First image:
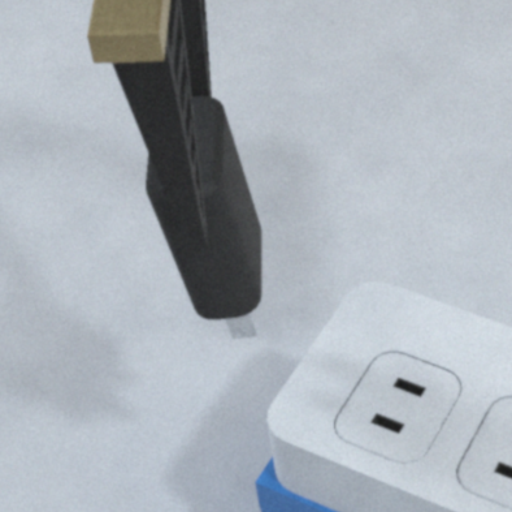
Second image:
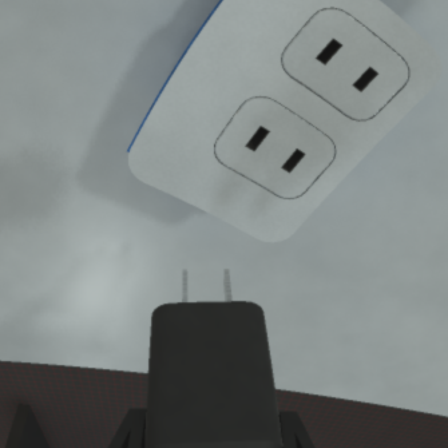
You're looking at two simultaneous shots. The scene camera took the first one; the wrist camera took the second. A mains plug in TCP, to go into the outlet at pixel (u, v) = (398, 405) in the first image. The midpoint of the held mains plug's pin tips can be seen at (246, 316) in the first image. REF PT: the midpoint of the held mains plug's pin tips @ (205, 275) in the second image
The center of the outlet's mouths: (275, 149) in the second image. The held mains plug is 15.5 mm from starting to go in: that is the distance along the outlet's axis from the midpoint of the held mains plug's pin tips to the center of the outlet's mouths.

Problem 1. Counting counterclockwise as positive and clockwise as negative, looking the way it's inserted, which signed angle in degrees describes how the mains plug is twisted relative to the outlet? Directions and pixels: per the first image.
30°

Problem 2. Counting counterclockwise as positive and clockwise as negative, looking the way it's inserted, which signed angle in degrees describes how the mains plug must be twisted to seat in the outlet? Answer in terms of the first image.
-30°

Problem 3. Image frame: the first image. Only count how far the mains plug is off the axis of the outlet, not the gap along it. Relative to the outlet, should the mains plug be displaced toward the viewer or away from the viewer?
Toward the viewer

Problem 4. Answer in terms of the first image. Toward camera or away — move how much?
21.6 mm toward the camera.

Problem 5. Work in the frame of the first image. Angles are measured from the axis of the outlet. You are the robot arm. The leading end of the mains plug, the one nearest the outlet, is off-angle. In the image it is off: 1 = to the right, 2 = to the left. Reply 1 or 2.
1

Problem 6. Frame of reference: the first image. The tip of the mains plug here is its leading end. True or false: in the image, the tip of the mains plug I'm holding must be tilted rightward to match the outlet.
False

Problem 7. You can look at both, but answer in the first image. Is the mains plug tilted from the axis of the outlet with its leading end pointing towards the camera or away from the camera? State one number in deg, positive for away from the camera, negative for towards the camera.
3

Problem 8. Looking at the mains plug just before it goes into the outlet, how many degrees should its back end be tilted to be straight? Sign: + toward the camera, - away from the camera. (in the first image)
-3°

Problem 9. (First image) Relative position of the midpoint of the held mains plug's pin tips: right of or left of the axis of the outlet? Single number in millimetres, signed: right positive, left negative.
-36.6
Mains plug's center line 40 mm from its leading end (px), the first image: (209, 213)
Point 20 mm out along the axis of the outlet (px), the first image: (397, 356)
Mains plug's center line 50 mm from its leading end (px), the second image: (211, 413)
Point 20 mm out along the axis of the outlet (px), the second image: (283, 172)
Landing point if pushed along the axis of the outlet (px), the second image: (207, 250)
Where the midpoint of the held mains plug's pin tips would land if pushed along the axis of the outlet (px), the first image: (252, 354)

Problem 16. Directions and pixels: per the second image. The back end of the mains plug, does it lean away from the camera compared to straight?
Yes

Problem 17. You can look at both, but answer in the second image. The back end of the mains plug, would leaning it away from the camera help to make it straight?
No
